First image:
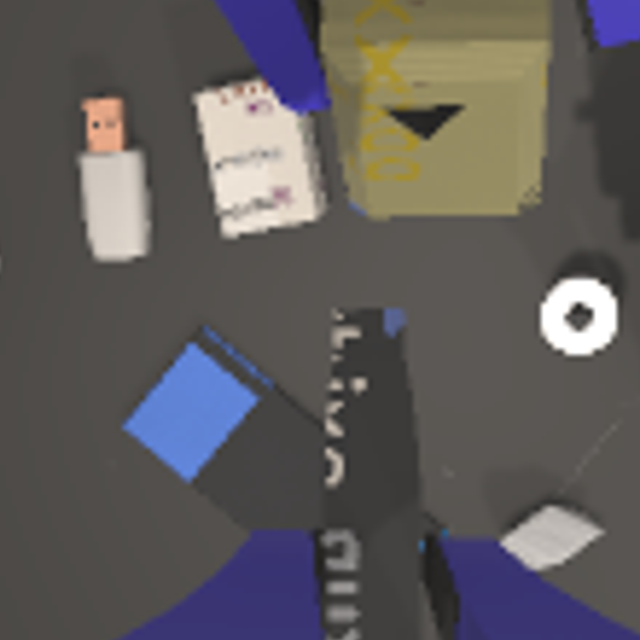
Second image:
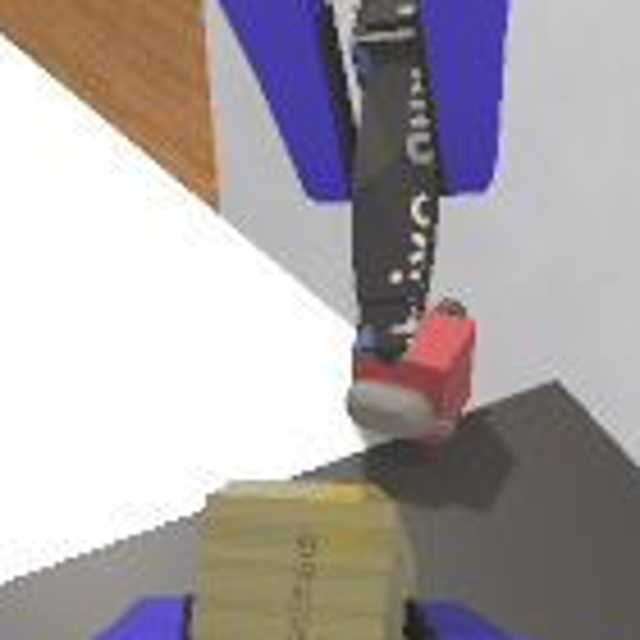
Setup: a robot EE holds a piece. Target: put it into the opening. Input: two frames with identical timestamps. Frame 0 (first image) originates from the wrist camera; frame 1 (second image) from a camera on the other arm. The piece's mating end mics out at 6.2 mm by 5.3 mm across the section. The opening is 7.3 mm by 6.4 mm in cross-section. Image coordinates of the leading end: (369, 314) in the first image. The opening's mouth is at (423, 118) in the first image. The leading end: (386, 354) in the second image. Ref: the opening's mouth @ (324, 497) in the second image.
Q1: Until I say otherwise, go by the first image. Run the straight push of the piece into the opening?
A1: No. Swing the piece's back end 2.7° left and 5.4° to the near side, pivoting on its leading end. Turn it 2.6° counterclockwise, as seen from its back end. Shift the piece 4 mm right and 4 mm to the near side. Then slide it straight in.
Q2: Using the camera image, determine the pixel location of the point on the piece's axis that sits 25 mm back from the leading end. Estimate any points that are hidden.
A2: (375, 588)
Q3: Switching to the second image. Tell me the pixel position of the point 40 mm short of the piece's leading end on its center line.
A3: (407, 33)
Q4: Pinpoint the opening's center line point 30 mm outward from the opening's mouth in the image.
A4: (351, 229)
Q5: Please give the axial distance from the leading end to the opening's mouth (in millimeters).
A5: 17 mm
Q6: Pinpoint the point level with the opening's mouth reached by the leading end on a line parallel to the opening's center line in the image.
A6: (370, 508)
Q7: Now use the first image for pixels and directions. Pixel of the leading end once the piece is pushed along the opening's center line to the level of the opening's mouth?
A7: (374, 138)
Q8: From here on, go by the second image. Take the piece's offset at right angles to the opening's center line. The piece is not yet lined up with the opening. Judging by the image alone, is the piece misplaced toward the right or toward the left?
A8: Toward the right
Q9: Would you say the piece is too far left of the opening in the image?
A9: No
